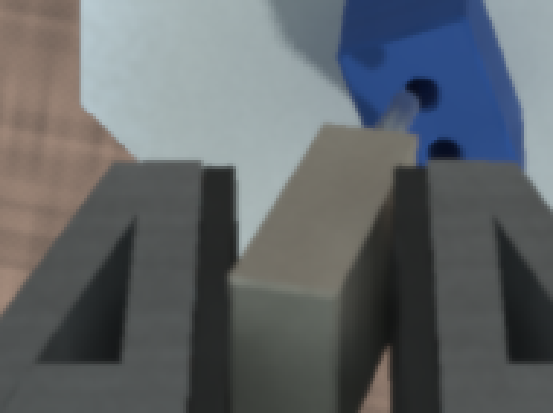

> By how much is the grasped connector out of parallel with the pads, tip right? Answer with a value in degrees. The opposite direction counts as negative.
14
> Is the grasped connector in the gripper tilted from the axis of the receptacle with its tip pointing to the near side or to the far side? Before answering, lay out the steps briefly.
Tip at (403, 138)
30 mm back along its center line: (297, 345)
If it were straight, that would be at (386, 382)
The difference has a component of 26.4 px to the near side
At about 15.15 px/mm, that's 26.4 / 15.15 = 1.7 mm
Its back end leans asin(1.7 / 30) = 3° that way, so its tip points to the far side
Answer: Far side
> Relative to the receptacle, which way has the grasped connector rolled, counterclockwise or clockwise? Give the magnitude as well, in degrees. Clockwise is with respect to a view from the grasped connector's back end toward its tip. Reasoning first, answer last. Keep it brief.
Across its tip, its midline runs from (390, 136) to (417, 139)
Matched to the receptacle, that would run from (391, 140) to (416, 135)
So it's rolled about 20° clockwise
Answer: Clockwise, 20°
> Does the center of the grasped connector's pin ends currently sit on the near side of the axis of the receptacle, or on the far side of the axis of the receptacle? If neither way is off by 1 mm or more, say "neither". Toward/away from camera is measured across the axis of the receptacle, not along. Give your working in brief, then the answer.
Tip at (403, 138), receptacle at (432, 124)
Gap along the axis ≈ 3.1 mm
Pushed straight in, it lands at (405, 118)
Its miss has a component of 5.2 px to the near side
Scale that way ≈ 12.59 px/mm
Offset = 5.2 / 12.59 = 0.4 mm
Answer: neither
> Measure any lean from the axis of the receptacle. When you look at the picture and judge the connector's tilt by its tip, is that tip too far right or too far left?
The tip is too far right.
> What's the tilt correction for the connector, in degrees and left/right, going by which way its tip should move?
10° left
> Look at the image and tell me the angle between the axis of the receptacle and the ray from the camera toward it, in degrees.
27°
